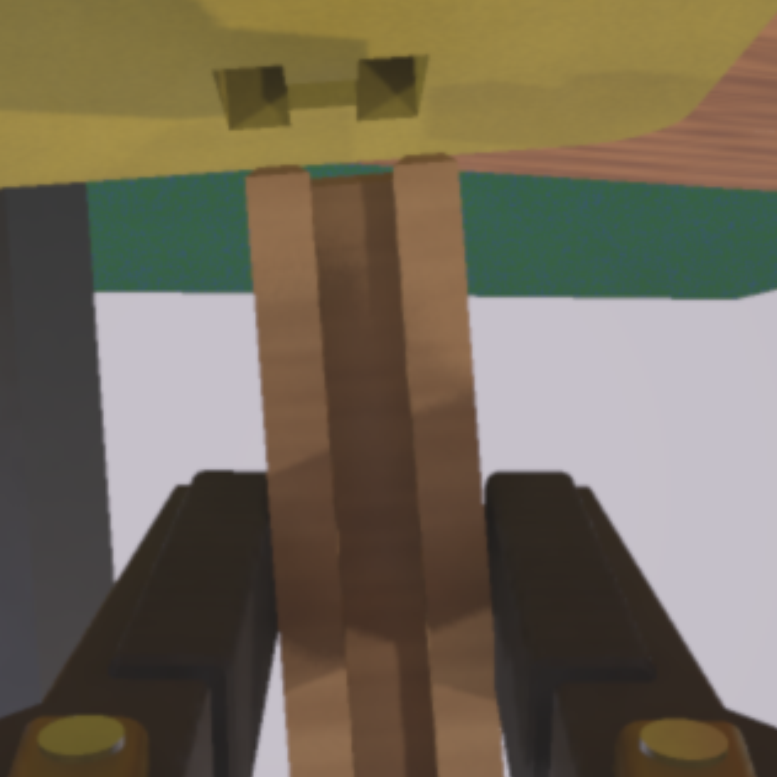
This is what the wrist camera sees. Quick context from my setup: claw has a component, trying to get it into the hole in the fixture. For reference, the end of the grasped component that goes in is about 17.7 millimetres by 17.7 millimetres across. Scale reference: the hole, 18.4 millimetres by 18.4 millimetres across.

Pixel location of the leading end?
(352, 182)

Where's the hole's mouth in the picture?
(322, 95)

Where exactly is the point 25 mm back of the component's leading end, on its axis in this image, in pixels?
(373, 461)

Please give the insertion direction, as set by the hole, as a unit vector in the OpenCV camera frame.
[-0.07, -1.00, 0.02]

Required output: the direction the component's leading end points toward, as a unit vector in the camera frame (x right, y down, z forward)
[-0.07, -1.00, 0.02]

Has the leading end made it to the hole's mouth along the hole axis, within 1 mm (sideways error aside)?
No

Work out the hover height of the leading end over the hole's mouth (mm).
8.4 mm

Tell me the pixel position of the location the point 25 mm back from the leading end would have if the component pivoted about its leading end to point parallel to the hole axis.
(373, 461)

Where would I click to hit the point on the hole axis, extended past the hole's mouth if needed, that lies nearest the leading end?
(329, 187)

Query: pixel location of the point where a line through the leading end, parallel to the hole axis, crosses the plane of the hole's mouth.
(345, 88)

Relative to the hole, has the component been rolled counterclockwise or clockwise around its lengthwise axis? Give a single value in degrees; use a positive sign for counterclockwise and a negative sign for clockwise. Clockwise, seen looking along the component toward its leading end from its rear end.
1.4

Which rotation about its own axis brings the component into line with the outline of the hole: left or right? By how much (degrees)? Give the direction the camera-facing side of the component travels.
Right, 1.4°

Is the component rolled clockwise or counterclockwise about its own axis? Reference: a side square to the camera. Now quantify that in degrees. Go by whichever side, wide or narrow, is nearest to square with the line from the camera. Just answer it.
0.0°
